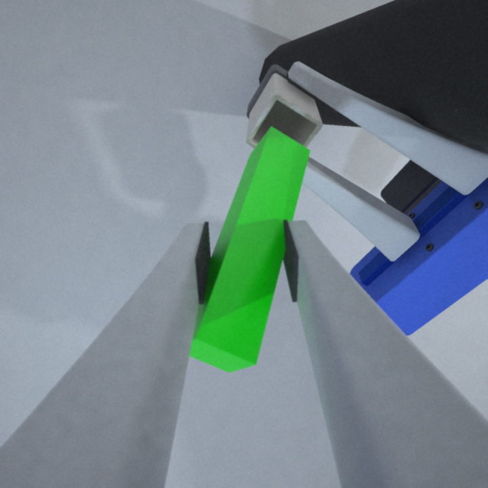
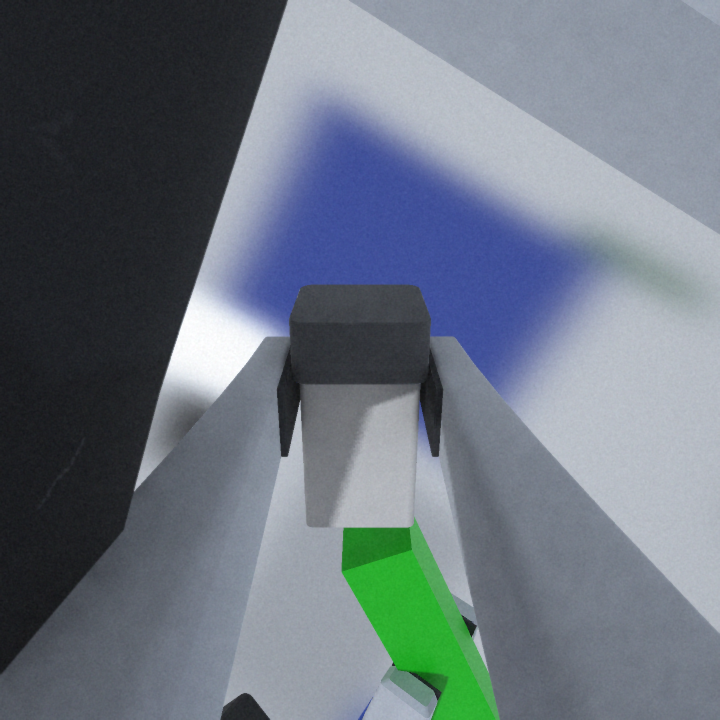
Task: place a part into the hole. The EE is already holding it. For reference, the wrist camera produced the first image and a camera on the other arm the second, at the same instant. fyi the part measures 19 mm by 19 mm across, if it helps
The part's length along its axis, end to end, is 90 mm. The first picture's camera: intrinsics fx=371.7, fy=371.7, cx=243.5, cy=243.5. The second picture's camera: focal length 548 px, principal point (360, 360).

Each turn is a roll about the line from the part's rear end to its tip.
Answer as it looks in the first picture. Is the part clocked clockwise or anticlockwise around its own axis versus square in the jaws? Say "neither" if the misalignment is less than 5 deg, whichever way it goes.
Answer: Clockwise
